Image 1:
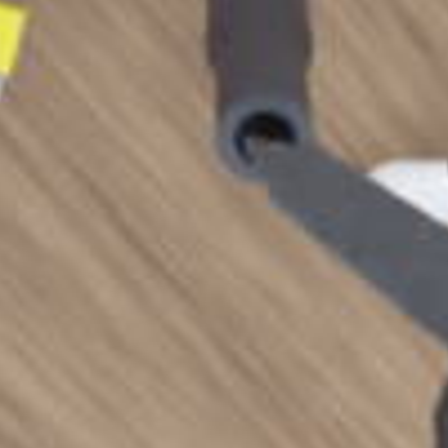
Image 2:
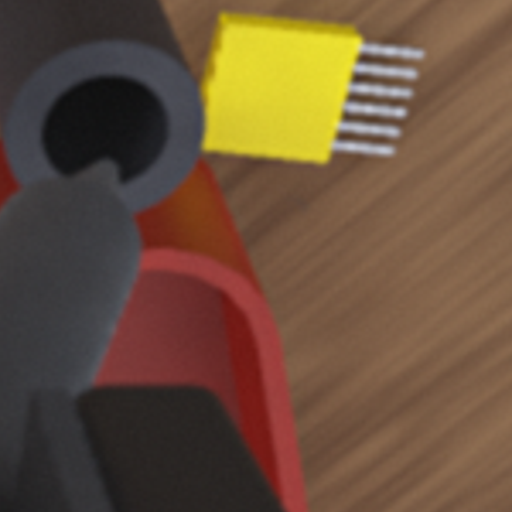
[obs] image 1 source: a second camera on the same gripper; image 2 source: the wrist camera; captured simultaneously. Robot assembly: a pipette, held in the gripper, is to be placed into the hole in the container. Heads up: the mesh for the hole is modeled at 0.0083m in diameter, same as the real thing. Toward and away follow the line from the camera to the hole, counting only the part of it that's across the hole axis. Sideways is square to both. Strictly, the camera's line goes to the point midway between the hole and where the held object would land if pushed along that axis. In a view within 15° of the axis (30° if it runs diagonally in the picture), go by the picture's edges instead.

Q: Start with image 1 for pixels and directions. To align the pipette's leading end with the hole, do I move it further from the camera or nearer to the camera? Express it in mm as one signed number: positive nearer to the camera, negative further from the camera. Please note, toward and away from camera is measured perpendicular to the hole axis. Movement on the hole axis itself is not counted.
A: -0.4

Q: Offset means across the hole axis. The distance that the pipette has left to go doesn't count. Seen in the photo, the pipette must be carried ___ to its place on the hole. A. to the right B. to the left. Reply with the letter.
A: A

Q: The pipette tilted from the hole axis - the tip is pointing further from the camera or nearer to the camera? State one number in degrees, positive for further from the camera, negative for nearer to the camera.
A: 13

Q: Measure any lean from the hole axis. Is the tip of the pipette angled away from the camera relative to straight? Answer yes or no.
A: yes

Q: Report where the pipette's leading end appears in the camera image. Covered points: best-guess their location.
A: (250, 142)

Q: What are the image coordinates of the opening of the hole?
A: (265, 139)

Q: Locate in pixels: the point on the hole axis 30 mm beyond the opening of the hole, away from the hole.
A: (273, 258)

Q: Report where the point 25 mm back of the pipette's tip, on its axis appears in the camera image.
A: (313, 188)

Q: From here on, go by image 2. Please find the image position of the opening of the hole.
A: (105, 132)

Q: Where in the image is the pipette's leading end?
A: (106, 169)

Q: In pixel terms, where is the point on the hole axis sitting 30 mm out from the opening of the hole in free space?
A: (184, 364)

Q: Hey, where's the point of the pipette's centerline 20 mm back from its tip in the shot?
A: (67, 243)

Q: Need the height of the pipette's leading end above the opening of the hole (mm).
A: 1.4

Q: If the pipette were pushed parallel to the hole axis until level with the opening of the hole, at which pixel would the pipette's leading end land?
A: (103, 160)

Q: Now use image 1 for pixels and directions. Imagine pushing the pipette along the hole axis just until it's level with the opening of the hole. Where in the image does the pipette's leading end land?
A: (249, 137)
